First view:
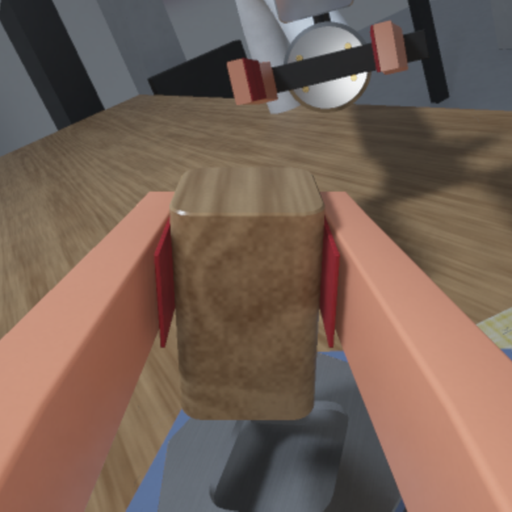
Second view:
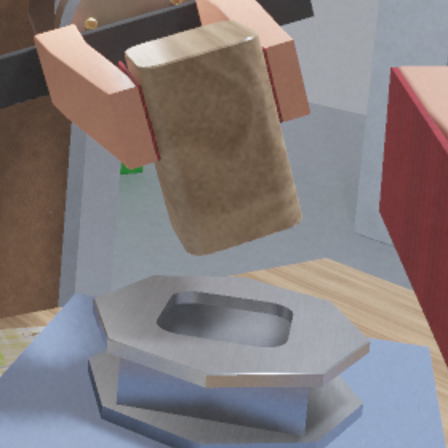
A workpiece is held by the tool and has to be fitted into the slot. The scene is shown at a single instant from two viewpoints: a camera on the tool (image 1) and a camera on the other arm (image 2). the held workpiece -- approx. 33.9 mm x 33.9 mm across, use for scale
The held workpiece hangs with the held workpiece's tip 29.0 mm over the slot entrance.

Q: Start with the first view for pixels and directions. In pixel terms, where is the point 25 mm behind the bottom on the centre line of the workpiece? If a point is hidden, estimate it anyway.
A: x=247, y=295
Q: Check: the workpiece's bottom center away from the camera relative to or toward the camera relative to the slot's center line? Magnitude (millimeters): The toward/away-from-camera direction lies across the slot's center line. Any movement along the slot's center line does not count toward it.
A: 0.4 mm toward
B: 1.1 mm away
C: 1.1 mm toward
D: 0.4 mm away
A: B
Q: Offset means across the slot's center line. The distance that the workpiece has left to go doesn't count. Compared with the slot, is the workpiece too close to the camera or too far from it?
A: Too far
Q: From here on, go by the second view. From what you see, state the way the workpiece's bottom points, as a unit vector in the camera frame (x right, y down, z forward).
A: [0.25, 0.94, 0.23]
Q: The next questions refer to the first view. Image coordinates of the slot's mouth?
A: x=279, y=451
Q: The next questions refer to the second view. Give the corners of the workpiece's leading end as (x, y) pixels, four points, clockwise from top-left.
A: x=169, y=220, x=272, y=188, x=306, y=223, x=192, y=260
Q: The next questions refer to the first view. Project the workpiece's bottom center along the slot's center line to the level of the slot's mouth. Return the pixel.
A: x=281, y=447
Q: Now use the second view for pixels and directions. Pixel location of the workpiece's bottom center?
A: x=234, y=221
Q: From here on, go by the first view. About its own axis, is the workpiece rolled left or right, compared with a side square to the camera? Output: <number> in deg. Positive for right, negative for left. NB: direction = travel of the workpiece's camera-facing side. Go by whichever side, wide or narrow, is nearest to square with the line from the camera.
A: -0.2
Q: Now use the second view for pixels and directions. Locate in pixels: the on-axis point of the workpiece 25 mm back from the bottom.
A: x=214, y=141
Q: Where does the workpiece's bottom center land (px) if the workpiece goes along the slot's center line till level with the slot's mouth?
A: x=225, y=318
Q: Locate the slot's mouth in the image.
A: x=226, y=317
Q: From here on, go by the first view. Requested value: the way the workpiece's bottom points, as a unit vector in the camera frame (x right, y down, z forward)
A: [0.00, 0.94, 0.34]
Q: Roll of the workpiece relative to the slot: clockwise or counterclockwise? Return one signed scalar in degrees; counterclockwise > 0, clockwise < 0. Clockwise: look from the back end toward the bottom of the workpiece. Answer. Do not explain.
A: 21.7
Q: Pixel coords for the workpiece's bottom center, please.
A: x=247, y=374
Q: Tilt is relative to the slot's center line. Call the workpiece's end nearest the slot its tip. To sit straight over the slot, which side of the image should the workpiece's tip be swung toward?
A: Right
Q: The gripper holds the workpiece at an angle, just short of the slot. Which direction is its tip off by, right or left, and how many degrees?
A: Left, 20.1 degrees
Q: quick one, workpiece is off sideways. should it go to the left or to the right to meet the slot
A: to the left
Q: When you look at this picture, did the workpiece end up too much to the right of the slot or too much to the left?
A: right
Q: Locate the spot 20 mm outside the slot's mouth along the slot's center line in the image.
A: x=256, y=402
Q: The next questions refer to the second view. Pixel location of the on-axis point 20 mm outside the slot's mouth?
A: x=232, y=250
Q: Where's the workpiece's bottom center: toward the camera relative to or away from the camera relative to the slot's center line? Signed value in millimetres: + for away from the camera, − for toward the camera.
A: -1.4
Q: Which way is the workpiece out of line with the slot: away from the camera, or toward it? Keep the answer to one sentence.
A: It is out of line toward the camera.
